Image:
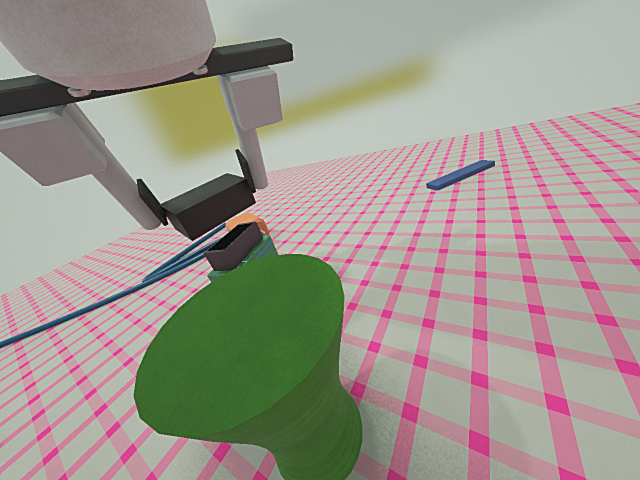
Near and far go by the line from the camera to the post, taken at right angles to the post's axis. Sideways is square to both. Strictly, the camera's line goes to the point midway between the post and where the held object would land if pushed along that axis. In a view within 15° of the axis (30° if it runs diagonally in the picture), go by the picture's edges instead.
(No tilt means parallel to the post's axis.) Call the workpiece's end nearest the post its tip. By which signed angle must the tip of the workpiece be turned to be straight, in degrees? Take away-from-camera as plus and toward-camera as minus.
-11.9°
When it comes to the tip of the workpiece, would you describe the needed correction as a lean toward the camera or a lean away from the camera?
Toward
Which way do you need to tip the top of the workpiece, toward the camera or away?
away
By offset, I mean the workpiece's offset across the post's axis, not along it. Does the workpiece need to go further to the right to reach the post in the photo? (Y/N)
Y
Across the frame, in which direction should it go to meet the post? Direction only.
right
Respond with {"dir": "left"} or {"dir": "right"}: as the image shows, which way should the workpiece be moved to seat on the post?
{"dir": "right"}
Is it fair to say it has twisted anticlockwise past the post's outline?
No
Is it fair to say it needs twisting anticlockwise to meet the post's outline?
Yes
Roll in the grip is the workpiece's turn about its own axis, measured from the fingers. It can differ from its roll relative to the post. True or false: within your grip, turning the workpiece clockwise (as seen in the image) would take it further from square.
False
